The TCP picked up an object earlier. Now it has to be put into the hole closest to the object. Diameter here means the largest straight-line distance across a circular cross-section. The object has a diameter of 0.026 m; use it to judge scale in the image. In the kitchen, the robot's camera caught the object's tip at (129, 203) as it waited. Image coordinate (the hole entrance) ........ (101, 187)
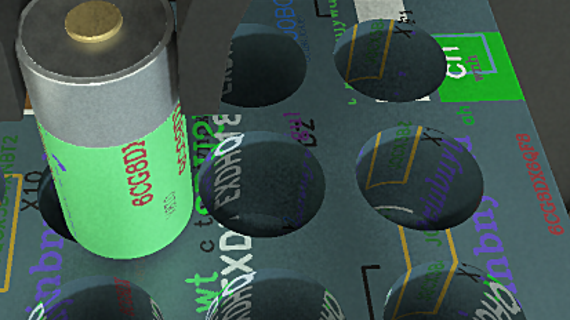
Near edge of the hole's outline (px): (109, 243)
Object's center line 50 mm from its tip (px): (94, 24)
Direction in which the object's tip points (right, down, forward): [0.04, 0.70, 0.71]
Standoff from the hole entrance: 1.8 mm
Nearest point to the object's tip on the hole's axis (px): (101, 183)
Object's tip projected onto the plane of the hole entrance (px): (129, 208)
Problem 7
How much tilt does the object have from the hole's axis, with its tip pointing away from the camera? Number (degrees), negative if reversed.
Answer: -2
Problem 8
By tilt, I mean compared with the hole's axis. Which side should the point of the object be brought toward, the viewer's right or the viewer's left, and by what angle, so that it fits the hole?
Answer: The viewer's left, 2°
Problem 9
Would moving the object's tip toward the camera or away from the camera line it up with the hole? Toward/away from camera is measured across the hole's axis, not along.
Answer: Away
